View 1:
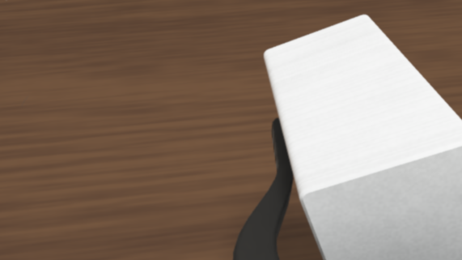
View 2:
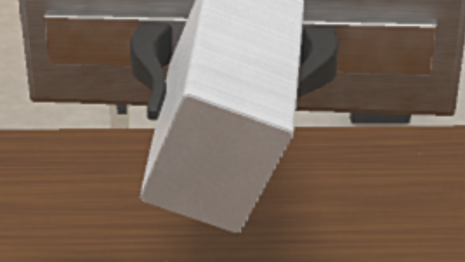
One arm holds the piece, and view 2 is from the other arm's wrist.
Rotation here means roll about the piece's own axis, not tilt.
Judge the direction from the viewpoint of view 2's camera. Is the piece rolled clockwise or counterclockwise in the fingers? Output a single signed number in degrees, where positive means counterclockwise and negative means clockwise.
-22

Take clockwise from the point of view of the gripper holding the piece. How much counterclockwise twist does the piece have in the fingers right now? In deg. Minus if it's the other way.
+22

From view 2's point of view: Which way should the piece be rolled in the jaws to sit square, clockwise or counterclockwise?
Counterclockwise
